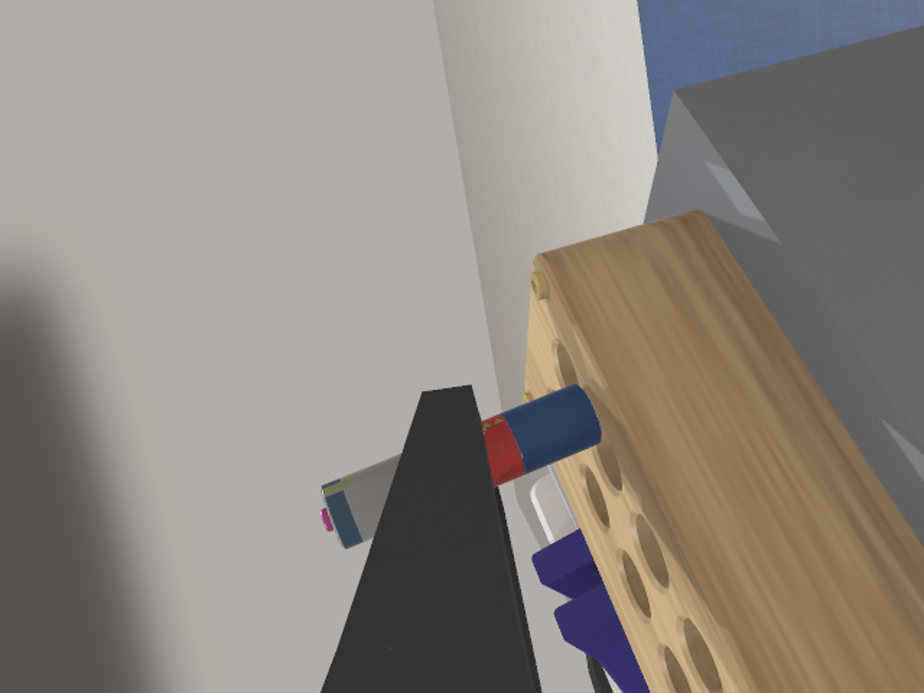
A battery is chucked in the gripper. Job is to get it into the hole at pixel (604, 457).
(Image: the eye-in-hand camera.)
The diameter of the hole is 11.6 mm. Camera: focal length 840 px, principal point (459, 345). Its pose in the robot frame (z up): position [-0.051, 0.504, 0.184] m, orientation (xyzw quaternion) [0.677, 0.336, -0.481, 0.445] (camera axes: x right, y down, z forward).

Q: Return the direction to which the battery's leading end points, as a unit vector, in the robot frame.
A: [-0.08, 0.02, -1.00]
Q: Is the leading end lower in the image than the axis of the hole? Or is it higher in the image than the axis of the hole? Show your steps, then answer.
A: Leading end at (587, 413), hole at (604, 457)
Gap along the axis ≈ 0.5 mm
Pushed straight in, it lands at (591, 412)
Its miss has a component of 47.8 px toward the top of the picture
Scale that way ≈ 6.24 px/mm
Offset = 47.8 / 6.24 = 7.7 mm
=> Higher
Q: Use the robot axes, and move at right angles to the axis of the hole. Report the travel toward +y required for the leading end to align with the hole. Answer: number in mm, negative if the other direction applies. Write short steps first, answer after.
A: Move toward the bottom of the picture ≈ 7.7 mm, along [0.98, -0.21, 0.00]
Move further from the camera ≈ 1.2 mm, along [-0.21, -0.98, 0.00]
y: 7.7 × -0.21 + 1.2 × -0.98 = -2.8 mm
=> -2.8
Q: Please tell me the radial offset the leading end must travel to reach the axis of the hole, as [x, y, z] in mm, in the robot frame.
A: [7.3, -2.8, 0.0]
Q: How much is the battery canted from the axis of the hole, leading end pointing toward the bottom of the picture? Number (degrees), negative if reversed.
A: -5
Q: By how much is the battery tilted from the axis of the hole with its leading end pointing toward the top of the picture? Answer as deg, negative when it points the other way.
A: 5
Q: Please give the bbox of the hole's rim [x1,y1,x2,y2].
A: [590, 423, 619, 492]
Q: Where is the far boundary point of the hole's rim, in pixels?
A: (595, 459)
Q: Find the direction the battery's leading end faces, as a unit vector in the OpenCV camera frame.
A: [0.92, -0.36, 0.15]
